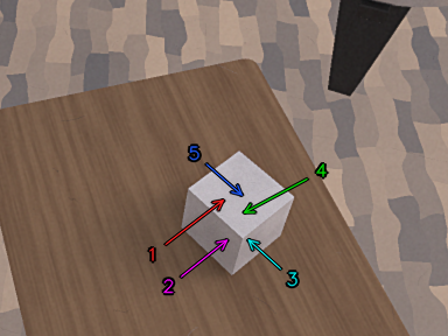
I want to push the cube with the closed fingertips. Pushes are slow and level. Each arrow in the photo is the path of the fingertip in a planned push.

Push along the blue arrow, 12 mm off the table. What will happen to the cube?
It slides, and turns clockwise by about 25° (seen from above).
